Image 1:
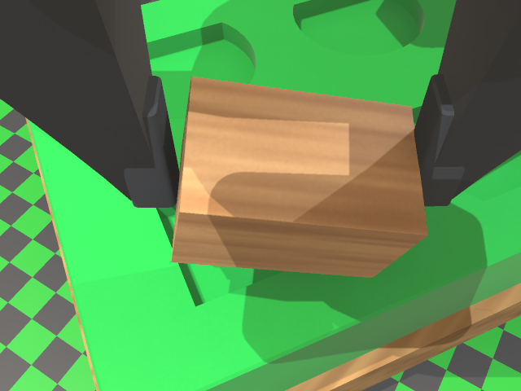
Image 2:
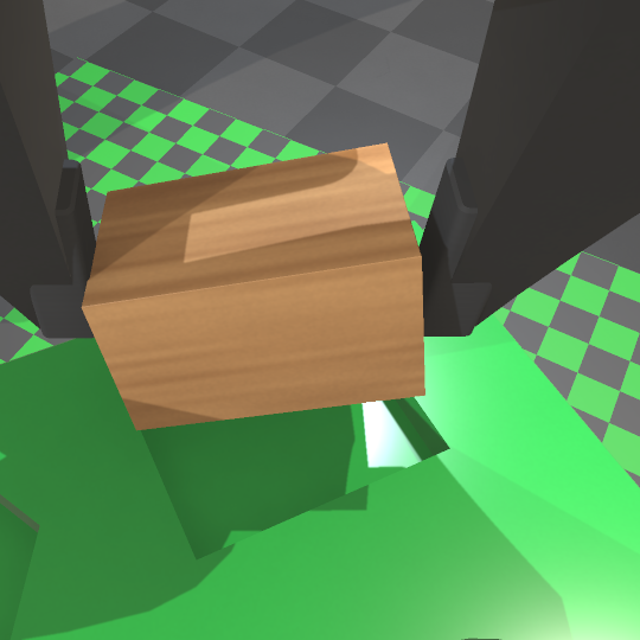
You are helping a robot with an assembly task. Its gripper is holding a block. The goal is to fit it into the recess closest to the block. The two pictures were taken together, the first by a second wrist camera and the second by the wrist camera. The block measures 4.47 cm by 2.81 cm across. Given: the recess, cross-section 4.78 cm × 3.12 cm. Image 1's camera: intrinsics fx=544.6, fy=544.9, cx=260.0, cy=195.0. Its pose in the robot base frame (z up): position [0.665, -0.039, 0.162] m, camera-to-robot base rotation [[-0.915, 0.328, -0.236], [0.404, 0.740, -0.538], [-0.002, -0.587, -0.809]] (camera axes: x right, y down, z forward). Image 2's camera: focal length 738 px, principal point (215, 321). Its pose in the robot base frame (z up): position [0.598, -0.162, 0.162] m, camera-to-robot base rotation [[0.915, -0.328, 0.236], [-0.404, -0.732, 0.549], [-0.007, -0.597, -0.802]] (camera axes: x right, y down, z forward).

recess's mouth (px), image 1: (262, 220)
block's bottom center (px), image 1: (275, 211)
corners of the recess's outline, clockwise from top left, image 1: (154, 205), (317, 149), (374, 235), (195, 306)
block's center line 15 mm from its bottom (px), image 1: (291, 182)
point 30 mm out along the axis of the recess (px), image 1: (262, 141)
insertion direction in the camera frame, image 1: [0.00, 0.59, 0.81]
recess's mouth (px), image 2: (286, 425)
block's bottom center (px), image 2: (272, 349)
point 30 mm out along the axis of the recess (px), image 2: (300, 325)
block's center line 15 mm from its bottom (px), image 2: (257, 281)
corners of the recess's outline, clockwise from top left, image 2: (129, 403), (358, 317), (450, 448), (196, 560)
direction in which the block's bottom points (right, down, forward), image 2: [0.21, 0.72, 0.67]
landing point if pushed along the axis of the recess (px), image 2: (268, 392)
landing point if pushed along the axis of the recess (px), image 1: (273, 243)
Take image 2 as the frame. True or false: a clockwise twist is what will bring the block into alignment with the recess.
False
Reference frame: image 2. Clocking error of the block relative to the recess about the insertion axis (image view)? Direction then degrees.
CW 24 deg
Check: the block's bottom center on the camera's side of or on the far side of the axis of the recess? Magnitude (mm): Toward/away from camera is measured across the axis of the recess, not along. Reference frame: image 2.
6 mm to the far side
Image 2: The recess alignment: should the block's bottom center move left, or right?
right
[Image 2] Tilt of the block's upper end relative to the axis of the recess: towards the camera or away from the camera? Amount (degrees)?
9° away
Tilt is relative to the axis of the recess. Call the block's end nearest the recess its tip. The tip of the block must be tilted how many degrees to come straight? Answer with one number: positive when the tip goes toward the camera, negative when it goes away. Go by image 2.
-9°
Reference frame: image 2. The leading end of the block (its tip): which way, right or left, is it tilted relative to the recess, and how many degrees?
Right, 13°
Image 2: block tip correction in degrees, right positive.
-13
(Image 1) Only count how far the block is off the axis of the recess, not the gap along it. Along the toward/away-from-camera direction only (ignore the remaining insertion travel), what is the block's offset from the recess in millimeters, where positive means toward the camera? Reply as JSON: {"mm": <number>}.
{"mm": 7}
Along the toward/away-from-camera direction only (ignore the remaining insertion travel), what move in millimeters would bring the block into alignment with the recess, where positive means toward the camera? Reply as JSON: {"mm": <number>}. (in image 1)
{"mm": -7}
